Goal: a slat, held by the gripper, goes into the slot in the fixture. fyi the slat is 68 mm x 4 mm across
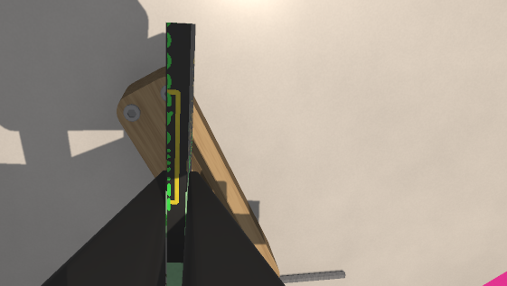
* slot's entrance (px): (217, 200)
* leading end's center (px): (186, 139)
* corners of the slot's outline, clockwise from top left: (166, 124), (181, 117), (258, 261), (246, 266)
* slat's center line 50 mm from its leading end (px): (177, 202)
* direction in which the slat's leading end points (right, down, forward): [-0.04, -0.44, 0.90]
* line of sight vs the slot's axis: 27 deg
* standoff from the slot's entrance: 12 mm
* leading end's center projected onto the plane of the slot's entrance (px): (185, 128)

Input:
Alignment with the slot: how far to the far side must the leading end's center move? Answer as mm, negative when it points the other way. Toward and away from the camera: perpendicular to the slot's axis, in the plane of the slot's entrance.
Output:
+30

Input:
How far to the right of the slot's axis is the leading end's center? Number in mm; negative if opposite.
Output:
-8

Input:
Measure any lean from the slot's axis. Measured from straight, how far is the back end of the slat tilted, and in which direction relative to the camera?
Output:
3°, toward the camera

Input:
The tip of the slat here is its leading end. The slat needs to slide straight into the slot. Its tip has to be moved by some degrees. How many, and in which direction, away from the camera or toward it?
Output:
3 degrees, toward the camera.

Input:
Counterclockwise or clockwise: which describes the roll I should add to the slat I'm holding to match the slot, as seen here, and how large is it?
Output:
Counterclockwise, 29°.

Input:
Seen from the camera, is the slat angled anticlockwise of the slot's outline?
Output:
No

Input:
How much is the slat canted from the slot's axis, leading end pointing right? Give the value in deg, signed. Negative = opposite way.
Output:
+3

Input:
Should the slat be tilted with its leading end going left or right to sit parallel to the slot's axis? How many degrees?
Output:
left, 3 deg
